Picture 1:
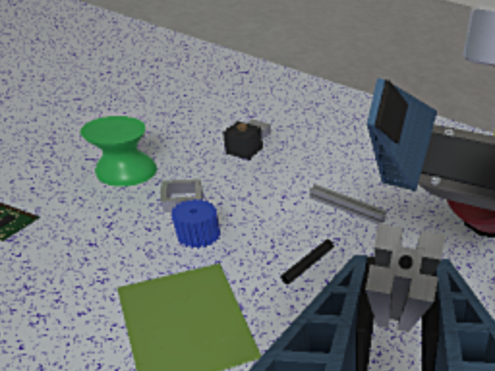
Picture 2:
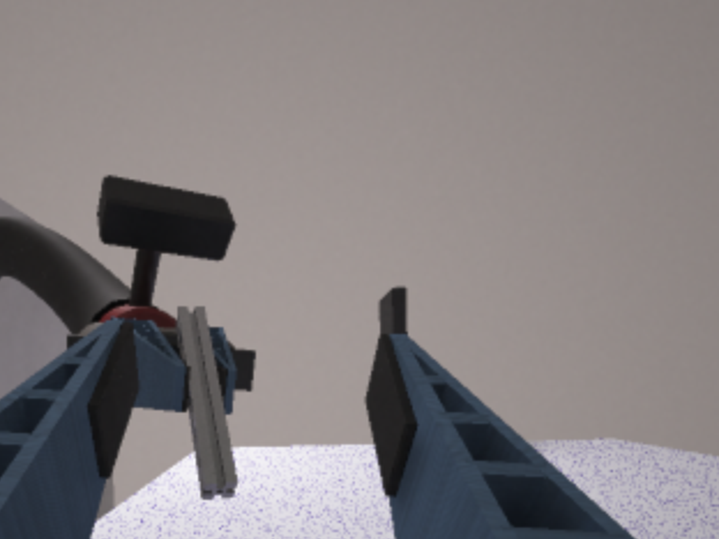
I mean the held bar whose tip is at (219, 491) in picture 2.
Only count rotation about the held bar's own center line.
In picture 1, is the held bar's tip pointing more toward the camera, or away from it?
away
